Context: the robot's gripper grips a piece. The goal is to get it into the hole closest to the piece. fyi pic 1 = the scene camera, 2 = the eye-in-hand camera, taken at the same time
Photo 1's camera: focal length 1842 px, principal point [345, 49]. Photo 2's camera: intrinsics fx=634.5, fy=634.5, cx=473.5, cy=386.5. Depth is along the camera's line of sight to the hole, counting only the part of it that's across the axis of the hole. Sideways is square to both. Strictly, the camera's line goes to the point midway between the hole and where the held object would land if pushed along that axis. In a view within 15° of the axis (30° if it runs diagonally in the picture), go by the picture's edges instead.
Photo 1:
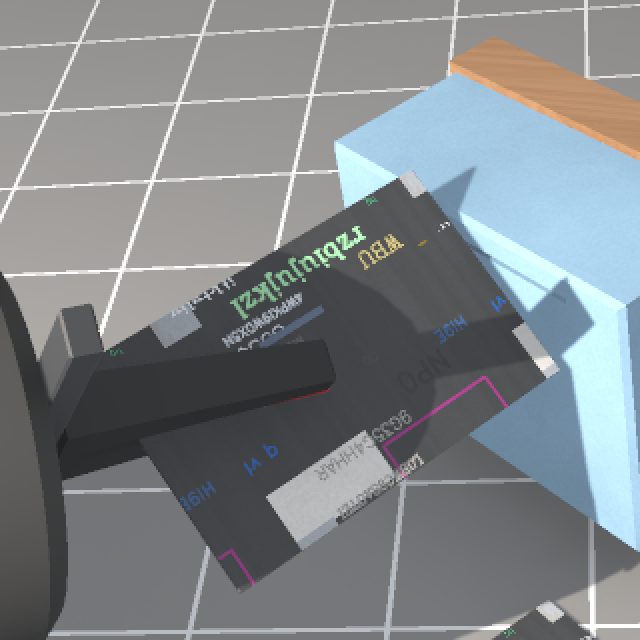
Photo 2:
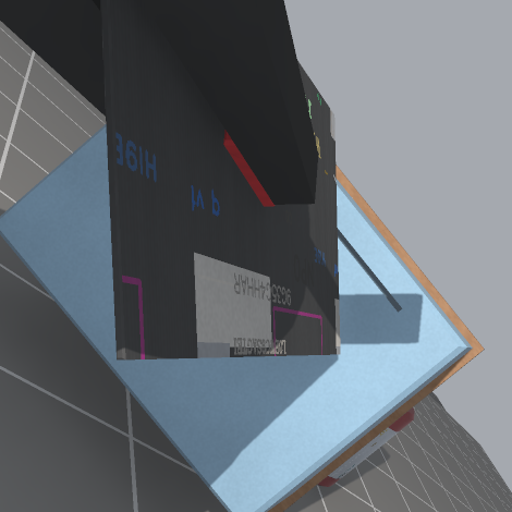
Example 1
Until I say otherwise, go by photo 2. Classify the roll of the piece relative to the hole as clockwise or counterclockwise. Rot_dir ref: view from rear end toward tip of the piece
clockwise

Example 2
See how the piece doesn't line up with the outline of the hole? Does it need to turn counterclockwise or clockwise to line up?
counterclockwise

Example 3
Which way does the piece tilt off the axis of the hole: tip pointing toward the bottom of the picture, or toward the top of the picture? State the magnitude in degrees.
0°

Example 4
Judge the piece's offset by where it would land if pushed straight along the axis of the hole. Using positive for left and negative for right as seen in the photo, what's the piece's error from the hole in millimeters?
-2.9 mm

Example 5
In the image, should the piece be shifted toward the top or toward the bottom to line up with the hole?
Toward the top

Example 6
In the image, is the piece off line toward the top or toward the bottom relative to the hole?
Toward the bottom
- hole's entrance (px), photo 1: [477, 250]
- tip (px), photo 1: [484, 268]
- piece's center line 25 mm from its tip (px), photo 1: [397, 324]
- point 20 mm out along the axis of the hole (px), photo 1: [409, 293]
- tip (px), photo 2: [335, 236]
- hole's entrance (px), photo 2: [326, 219]
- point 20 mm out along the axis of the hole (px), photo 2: [300, 198]
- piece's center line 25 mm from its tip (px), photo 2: [303, 212]
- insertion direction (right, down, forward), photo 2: [0.03, -0.06, 1.00]
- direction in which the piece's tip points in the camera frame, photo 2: [0.03, -0.06, 1.00]
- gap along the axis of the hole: 3.0 mm
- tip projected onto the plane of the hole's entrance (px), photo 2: [339, 238]
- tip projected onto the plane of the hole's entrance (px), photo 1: [494, 261]

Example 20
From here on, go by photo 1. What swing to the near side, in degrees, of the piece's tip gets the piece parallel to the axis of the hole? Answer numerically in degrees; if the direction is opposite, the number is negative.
0

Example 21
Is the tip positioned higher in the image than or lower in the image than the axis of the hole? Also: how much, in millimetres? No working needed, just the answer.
lower, 4.1 mm
